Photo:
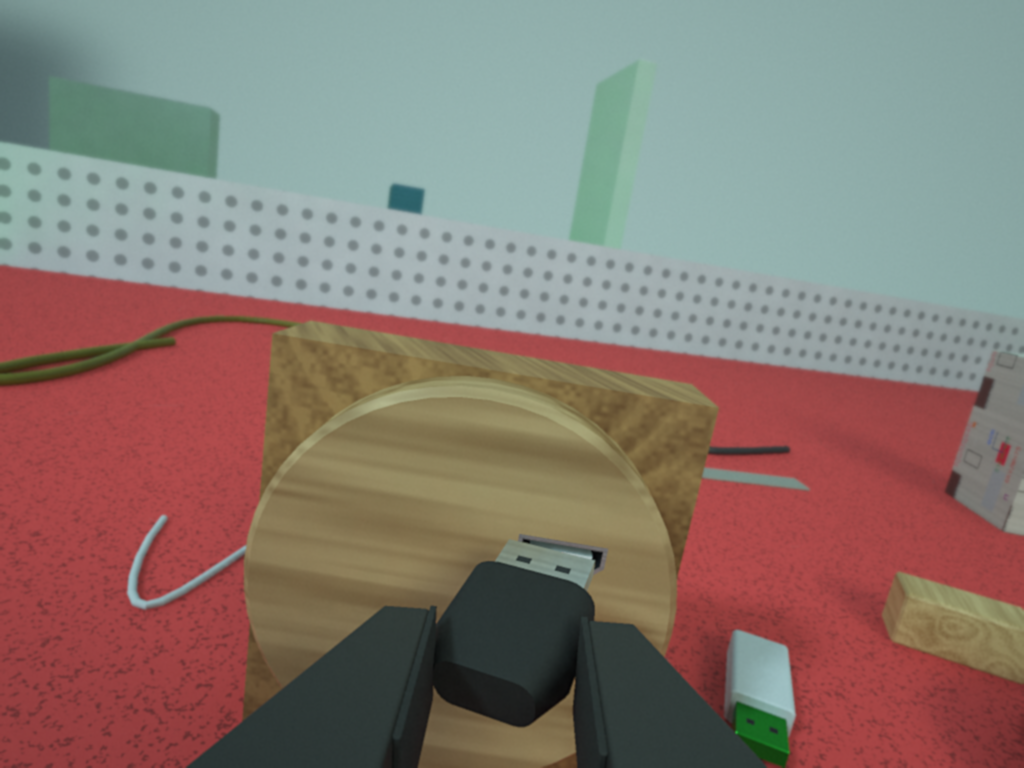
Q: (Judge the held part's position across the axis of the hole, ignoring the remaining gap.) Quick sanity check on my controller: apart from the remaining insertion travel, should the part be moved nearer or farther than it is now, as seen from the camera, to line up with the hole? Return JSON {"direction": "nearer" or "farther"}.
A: {"direction": "farther"}

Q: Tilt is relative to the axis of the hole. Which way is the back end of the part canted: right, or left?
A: It's canted left.

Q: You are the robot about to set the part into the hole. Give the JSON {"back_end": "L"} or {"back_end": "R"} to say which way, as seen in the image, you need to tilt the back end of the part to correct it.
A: {"back_end": "R"}

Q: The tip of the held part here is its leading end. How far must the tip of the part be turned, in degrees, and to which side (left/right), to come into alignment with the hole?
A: 19 degrees, left

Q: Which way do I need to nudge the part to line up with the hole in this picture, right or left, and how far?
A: Right, 1.7 mm

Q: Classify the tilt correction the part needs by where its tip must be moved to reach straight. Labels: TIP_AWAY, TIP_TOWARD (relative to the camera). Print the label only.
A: TIP_AWAY

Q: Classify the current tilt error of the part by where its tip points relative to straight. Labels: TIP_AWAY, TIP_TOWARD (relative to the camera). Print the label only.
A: TIP_TOWARD

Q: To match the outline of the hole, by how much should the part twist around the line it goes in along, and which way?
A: Clockwise, 6°.

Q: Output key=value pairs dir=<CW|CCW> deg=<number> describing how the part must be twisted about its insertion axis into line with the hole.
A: dir=CW deg=6
